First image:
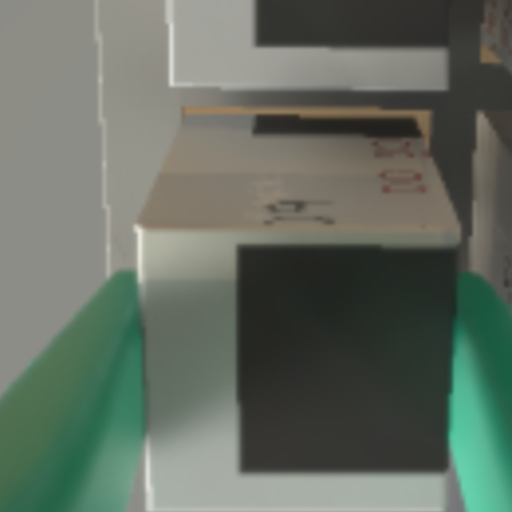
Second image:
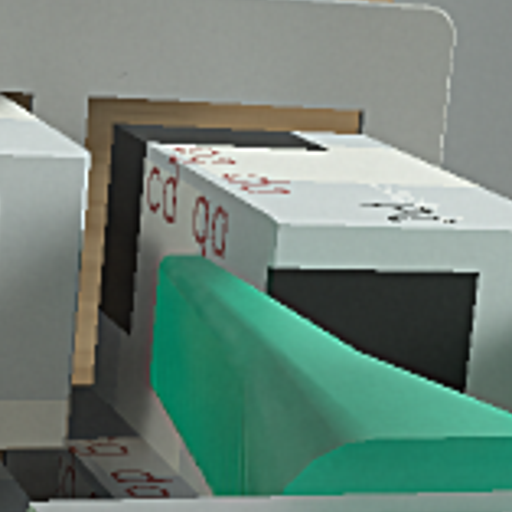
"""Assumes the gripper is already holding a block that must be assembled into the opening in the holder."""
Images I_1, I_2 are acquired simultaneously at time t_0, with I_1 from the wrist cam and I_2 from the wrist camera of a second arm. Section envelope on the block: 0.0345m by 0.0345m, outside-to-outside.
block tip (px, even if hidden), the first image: x=299, y=224
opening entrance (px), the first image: x=306, y=228
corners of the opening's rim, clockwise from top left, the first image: x=181, y=106, x=431, y=110, x=421, y=341, x=187, y=340
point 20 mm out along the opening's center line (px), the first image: x=306, y=267
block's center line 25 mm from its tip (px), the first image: x=299, y=275
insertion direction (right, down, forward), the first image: [-0.04, -0.34, 0.94]
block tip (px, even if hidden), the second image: x=228, y=259
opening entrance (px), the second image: x=217, y=246
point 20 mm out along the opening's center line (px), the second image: x=268, y=281
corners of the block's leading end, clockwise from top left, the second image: x=115, y=126, x=358, y=138, x=333, y=382, x=95, y=382
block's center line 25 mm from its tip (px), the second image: x=294, y=303
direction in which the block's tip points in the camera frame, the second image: [-0.39, -0.23, 0.89]
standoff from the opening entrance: 2.1 mm
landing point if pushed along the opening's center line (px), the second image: x=223, y=255
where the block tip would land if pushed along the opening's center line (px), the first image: x=299, y=221
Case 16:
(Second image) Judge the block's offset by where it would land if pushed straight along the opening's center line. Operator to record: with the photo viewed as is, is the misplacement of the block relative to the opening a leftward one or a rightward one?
Rightward
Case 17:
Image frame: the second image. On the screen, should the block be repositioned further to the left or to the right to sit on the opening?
It should be repositioned further to the left.
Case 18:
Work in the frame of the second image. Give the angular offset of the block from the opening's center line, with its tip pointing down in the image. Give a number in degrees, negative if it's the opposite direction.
0
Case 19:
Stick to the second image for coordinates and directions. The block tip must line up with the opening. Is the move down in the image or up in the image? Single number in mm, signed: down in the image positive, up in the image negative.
-1.3
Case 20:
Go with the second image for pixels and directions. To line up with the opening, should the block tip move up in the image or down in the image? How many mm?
1.3 mm up
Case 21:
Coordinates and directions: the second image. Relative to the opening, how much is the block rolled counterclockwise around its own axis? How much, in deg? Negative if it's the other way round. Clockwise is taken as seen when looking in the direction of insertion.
0
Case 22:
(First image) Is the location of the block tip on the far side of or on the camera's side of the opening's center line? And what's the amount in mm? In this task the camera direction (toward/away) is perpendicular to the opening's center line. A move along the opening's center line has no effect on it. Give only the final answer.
1.2 mm to the camera's side
